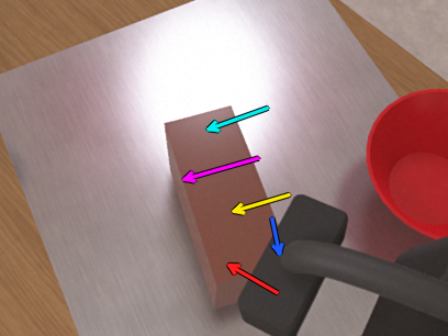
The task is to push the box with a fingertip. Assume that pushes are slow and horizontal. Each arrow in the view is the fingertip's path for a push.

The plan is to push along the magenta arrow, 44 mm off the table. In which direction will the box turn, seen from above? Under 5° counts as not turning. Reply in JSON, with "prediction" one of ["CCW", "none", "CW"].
{"prediction": "CCW"}
